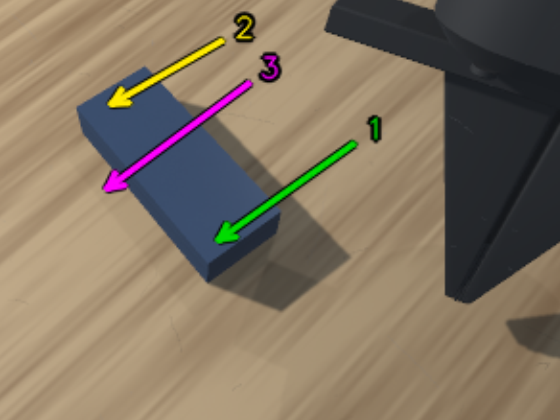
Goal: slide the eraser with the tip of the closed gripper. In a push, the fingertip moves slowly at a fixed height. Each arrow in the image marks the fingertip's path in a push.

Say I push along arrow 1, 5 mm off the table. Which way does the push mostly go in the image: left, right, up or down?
left

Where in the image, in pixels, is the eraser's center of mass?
[174, 169]

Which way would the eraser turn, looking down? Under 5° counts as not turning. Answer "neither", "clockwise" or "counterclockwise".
clockwise
